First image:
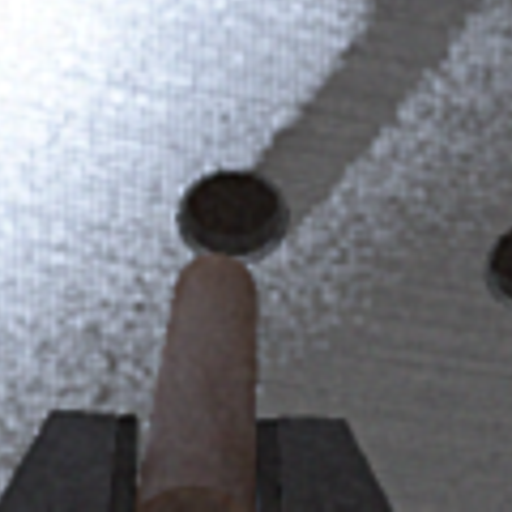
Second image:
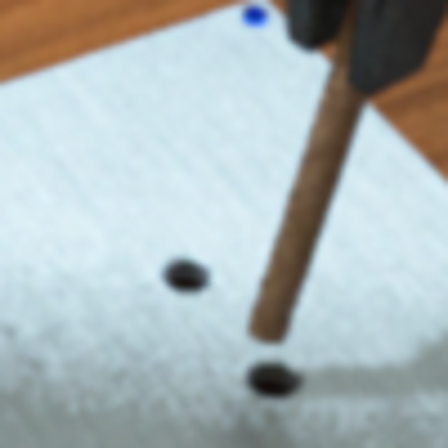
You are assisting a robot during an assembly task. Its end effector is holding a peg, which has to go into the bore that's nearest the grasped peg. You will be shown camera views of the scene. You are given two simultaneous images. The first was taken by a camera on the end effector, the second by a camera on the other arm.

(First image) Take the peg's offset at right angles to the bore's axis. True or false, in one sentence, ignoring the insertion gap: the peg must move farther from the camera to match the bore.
False, it must not move farther from the camera.

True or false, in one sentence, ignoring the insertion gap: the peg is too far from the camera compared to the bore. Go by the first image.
True, it is too far from the camera.

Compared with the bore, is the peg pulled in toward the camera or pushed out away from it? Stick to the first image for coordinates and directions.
Pushed out

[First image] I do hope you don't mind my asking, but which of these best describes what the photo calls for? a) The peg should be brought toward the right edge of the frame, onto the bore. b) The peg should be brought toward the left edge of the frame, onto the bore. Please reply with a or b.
a

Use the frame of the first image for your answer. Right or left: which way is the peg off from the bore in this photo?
It's off to the left.

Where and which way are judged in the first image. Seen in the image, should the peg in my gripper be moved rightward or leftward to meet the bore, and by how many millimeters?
Rightward, 1.6 mm

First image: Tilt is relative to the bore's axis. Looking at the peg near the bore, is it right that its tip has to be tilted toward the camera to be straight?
Yes
